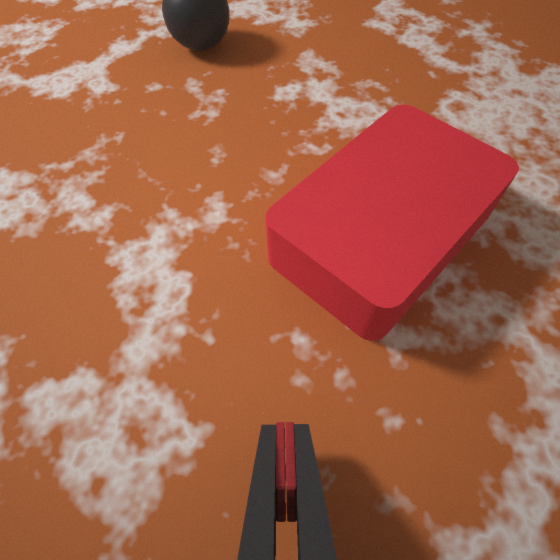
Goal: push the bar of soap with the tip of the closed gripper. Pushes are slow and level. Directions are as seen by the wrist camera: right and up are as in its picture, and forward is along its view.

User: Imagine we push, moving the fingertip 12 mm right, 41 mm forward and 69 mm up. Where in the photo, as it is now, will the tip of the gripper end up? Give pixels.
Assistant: [315, 212]

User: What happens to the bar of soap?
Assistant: It slides, and turns clockwise by about 25° (seen from above).
